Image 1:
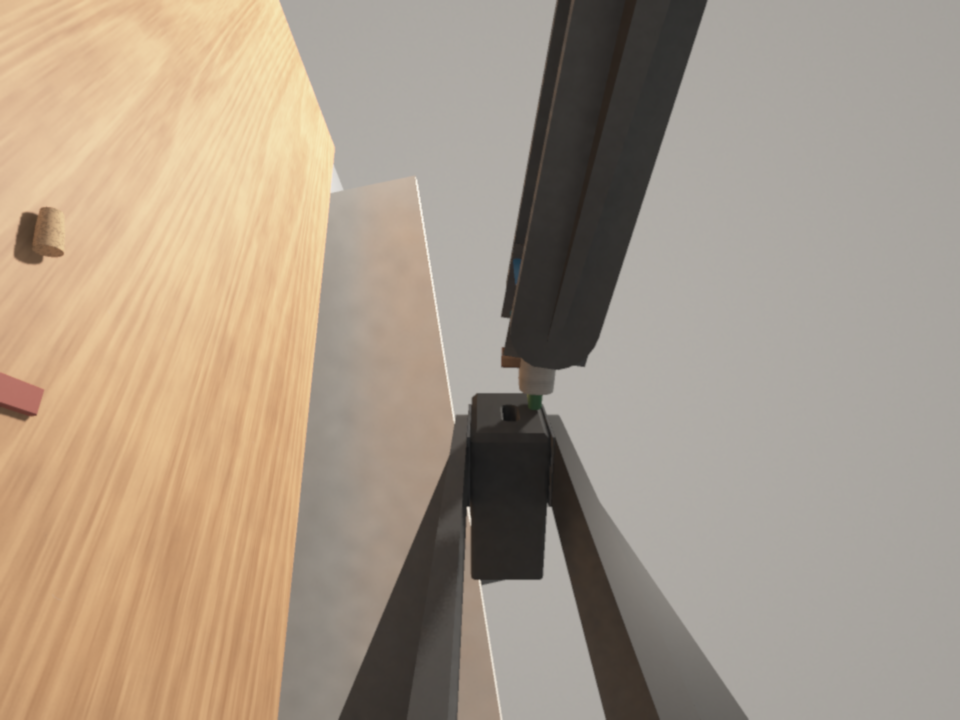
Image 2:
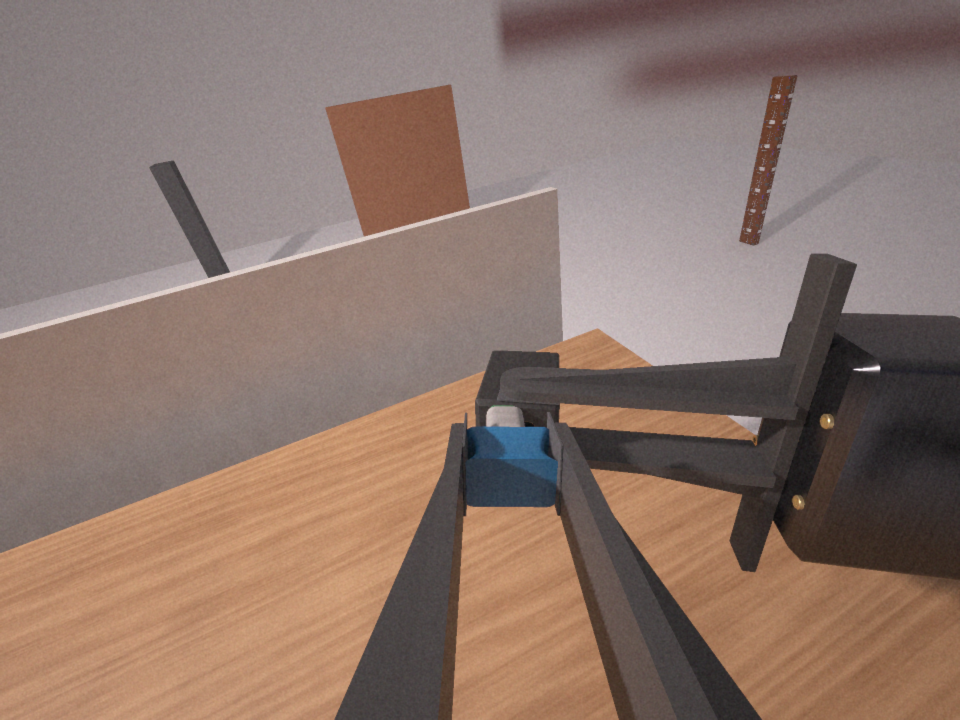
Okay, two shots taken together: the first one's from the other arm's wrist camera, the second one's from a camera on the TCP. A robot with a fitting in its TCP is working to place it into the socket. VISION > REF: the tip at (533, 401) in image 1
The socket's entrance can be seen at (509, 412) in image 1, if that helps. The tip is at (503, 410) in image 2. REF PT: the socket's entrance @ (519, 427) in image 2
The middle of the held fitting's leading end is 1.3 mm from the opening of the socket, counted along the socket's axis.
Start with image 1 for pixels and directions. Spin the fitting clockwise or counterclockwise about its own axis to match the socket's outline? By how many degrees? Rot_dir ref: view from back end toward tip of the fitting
2° counterclockwise

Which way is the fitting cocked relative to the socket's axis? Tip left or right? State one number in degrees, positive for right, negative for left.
-2

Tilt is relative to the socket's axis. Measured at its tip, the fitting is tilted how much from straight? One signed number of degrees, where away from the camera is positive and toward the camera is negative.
+9°

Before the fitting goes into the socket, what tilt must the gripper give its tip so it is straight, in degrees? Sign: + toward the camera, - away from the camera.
+9°

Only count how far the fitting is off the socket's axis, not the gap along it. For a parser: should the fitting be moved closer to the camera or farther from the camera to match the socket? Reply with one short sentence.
It should be moved closer to the camera.
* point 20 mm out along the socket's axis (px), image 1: (511, 352)
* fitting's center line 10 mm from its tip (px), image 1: (536, 374)
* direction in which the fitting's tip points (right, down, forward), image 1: [-0.02, 0.88, 0.47]
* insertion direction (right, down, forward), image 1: [0.00, 0.95, 0.31]
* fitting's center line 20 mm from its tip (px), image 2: (506, 439)
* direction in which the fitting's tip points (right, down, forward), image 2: [0.00, -0.40, 0.92]
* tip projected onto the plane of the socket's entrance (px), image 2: (503, 408)
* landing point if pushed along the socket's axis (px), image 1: (533, 404)

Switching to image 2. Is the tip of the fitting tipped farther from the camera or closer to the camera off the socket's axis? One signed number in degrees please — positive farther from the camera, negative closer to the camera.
2

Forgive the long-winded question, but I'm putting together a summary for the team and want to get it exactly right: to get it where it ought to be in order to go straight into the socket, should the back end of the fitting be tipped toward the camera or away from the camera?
Away
